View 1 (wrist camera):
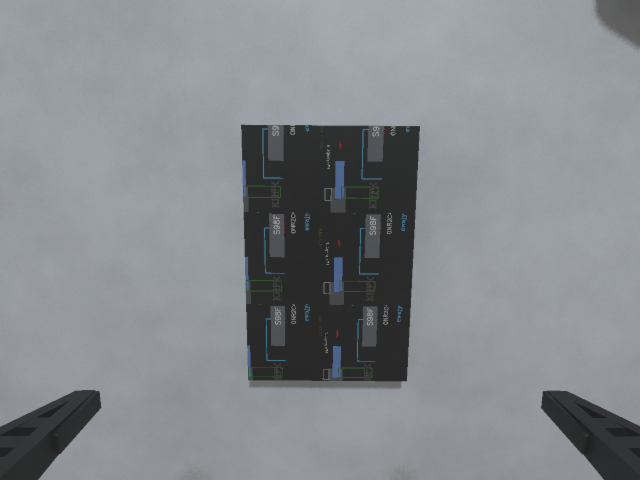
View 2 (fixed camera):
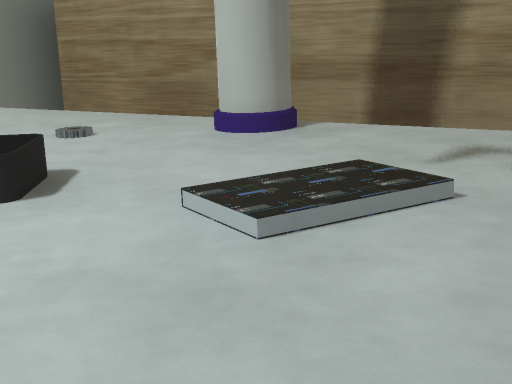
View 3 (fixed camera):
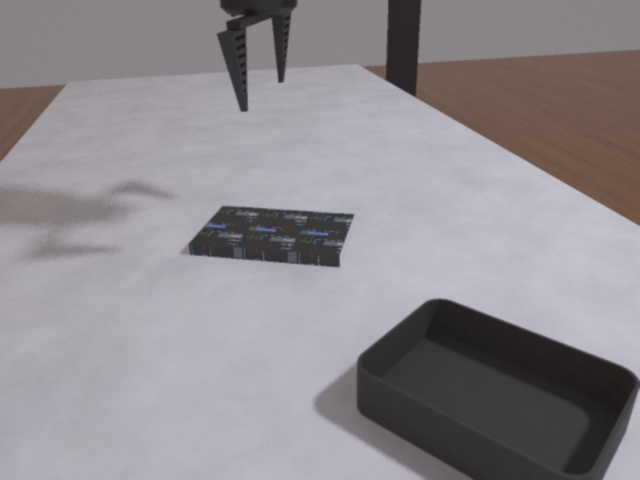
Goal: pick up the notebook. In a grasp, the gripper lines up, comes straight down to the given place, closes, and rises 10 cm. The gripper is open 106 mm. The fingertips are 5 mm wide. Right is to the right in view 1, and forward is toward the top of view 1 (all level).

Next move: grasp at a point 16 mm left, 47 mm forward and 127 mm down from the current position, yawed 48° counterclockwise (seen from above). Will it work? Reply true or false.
false
